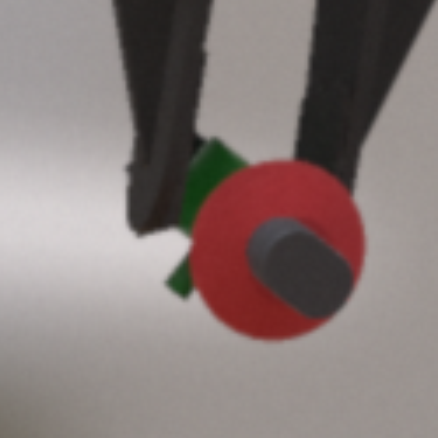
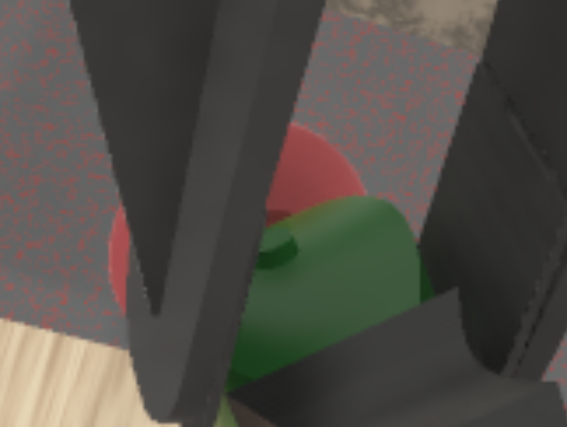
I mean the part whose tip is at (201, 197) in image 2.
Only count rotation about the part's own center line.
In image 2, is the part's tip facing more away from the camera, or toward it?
Away
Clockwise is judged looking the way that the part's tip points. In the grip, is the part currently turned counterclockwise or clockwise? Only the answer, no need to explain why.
Counterclockwise
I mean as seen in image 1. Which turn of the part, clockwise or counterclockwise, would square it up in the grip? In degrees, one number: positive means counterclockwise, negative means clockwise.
26
